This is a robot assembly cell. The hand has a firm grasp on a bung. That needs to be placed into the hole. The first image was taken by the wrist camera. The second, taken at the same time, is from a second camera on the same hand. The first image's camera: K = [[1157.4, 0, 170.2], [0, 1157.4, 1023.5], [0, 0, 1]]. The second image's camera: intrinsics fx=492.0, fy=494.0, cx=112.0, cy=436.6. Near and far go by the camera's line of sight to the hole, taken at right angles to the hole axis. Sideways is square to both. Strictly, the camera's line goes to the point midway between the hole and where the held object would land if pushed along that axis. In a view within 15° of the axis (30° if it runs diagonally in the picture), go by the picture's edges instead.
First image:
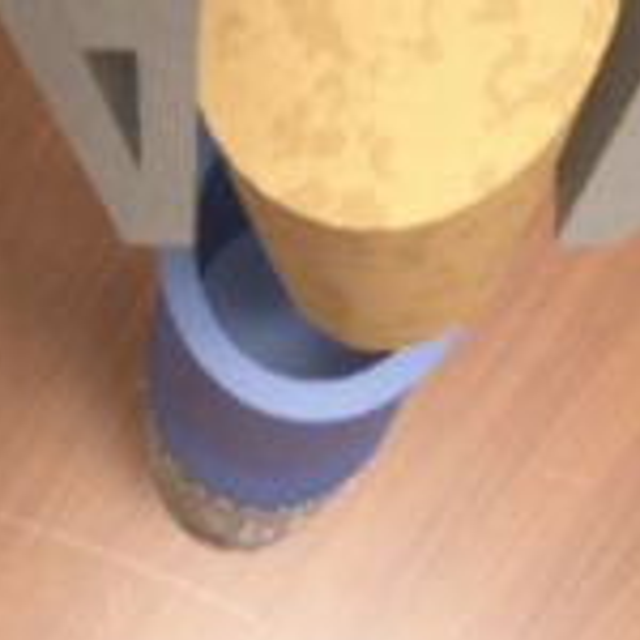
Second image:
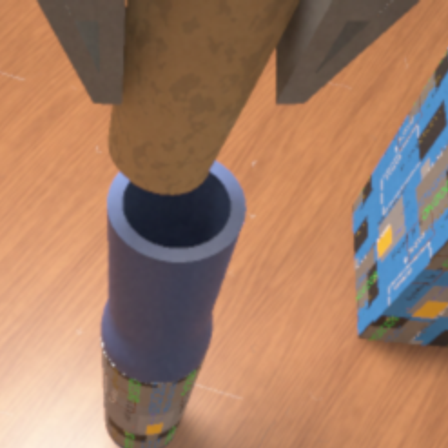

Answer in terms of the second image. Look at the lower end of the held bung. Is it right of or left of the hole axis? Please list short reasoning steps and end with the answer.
Tip at (159, 150), hole at (176, 203)
Gap along the axis ≈ 11.9 mm
Pushed straight in, it lands at (154, 198)
Its miss has a component of 22.1 px left
Scale that way ≈ 4.65 px/mm
Offset = 22.1 / 4.65 = 4.8 mm
Final answer: Left
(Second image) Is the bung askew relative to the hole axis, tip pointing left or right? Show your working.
Tip at (159, 150)
20 mm back along its center line: (195, 42)
If it were straight, that would be at (171, 38)
The difference has a component of 23.5 px right
At about 6.48 px/mm, that's 23.5 / 6.48 = 3.6 mm
Its tail end leans asin(3.6 / 20) = 10° that way, so its tip points left
Final answer: Left
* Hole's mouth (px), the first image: (321, 238)
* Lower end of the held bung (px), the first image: (395, 209)
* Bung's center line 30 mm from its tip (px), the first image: (396, 16)
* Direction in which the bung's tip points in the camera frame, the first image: [0.18, -0.29, 0.94]
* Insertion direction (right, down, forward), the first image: [0.00, -0.31, 0.95]
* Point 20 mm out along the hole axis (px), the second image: (190, 116)
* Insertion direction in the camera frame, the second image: [0.00, 0.31, 0.95]
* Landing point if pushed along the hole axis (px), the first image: (371, 255)
